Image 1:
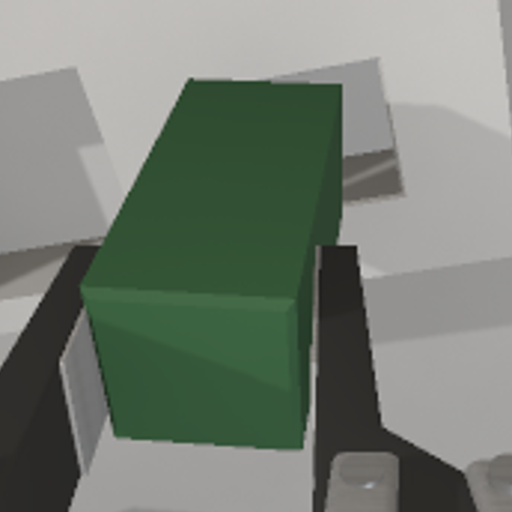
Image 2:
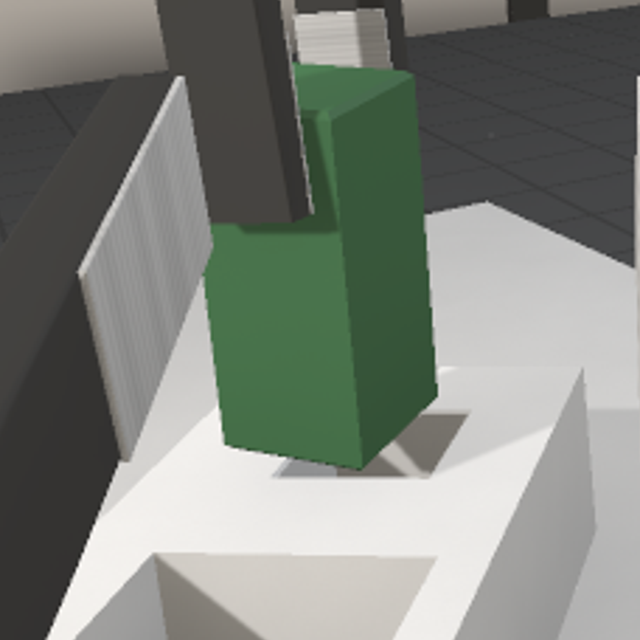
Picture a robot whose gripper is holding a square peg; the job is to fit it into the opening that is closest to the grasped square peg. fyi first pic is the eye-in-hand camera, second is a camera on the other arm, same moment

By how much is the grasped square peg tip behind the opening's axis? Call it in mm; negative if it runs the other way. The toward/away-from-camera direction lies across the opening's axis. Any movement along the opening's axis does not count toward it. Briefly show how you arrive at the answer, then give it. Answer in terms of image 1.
Image 1: tip at [269, 147], opening at [319, 143]
Image 2: tip at [334, 425], opening at [375, 442]
Let g be the gap along the axis, d the offset away from image 1's camera, and s the offset to the right in image 1
s ≈ -9.8 mm
In image 1 it looks 2.1 mm out along the axis: 0.43 g + 0.9 d + 0.06 s = 2.1
In image 2 it looks 4.2 mm out along the axis: 0.92 g - 0.27 d + 0.29 s = 4.2
Solving: g = 7.5 mm, d = -0.6 mm
Answer: -0.6
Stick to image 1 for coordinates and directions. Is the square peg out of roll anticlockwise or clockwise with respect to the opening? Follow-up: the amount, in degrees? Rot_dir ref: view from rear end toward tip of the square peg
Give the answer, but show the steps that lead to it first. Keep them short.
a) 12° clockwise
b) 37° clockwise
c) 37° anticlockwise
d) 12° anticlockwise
Across its tip, its midline runs from [203, 144] to [336, 150]
Matched to the opening, that would run from [206, 156] to [335, 138]
So it's rolled about 12° clockwise
Answer: a
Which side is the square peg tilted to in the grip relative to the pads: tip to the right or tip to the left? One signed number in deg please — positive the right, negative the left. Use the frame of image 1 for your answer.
6
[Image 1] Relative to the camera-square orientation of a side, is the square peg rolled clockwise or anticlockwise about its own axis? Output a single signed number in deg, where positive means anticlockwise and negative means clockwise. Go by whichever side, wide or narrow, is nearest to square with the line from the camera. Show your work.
Across its tip, its midline runs from [203, 144] to [336, 150]
Square to the camera, that would run from [204, 125] to [333, 169]
So it's rolled about 18° anticlockwise
Answer: 18
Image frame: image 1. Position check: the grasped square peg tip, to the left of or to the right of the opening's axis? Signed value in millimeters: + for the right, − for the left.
-9.8
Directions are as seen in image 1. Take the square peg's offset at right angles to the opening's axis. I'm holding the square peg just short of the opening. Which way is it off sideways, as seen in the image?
Left.
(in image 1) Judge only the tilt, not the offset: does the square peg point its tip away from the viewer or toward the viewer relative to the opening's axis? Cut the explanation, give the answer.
Toward
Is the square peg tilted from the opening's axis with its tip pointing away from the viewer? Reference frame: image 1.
No
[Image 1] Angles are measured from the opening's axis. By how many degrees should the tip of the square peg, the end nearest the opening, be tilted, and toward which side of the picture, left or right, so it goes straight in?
3° to the left
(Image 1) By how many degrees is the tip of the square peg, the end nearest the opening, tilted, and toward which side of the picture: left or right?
3° to the right
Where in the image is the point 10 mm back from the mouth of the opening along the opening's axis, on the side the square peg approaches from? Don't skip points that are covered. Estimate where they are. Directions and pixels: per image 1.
[316, 165]
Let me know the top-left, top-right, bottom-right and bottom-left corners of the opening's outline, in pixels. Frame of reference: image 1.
[231, 88], [377, 61], [402, 194], [268, 216]
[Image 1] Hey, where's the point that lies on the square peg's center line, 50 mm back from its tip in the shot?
[219, 306]
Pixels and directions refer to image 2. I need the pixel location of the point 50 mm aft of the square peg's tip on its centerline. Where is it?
[309, 173]
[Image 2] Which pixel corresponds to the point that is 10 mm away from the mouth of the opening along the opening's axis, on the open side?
[369, 394]
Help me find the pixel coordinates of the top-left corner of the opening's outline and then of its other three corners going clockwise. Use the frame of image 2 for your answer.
[328, 411], [467, 411], [426, 476], [275, 475]
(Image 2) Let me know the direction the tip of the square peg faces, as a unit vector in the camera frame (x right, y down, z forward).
[0.03, 0.95, 0.32]
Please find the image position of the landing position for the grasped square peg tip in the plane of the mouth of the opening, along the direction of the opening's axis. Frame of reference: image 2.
[339, 462]
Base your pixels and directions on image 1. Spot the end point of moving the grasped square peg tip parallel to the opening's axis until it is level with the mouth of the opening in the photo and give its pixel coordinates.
[273, 131]
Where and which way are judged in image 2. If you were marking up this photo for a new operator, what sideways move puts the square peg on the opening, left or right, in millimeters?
Right, 7.2 mm
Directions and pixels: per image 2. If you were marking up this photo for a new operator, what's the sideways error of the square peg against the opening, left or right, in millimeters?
Left, 7.2 mm
